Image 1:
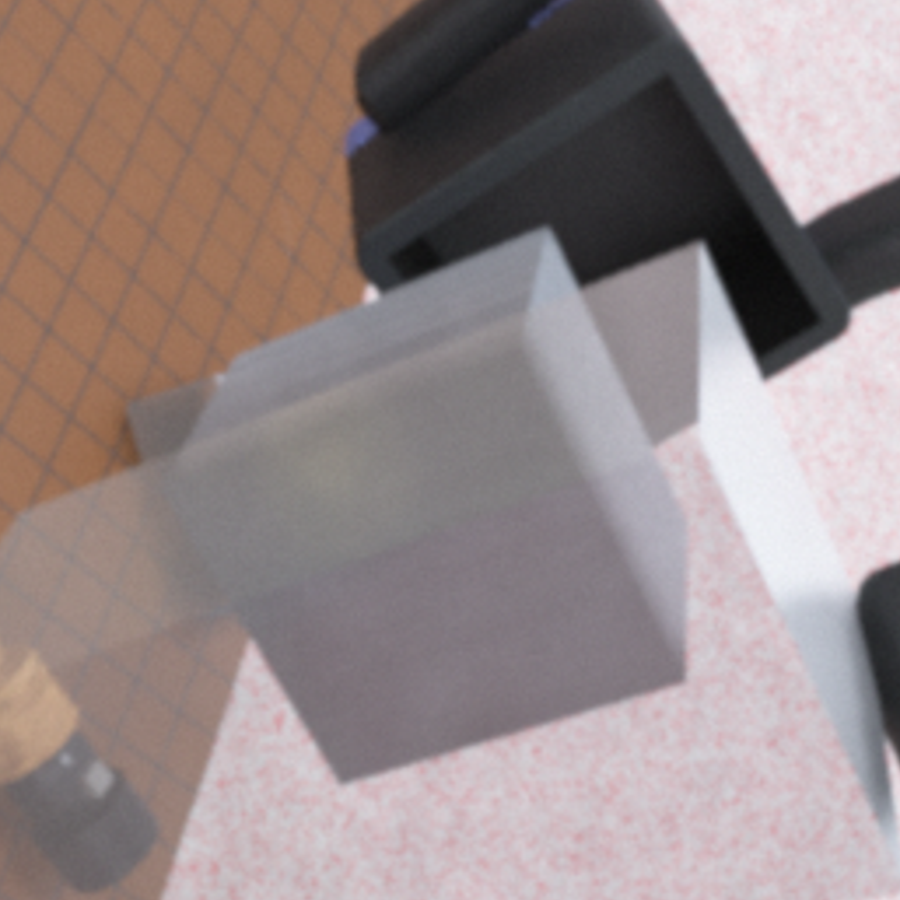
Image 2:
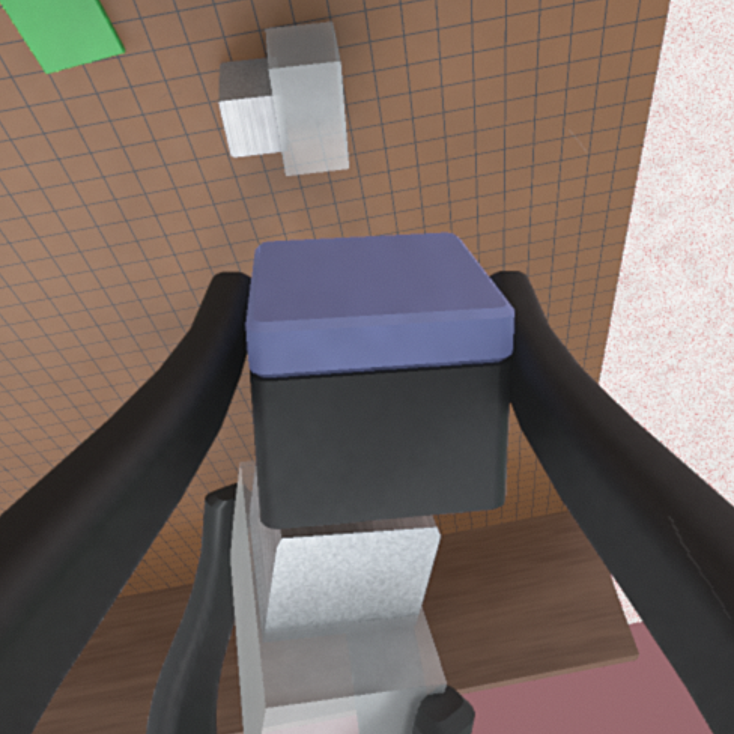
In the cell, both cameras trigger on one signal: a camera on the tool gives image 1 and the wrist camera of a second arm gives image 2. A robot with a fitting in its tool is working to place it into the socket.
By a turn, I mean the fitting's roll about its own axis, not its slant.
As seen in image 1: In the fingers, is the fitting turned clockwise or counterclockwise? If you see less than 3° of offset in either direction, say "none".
Counterclockwise
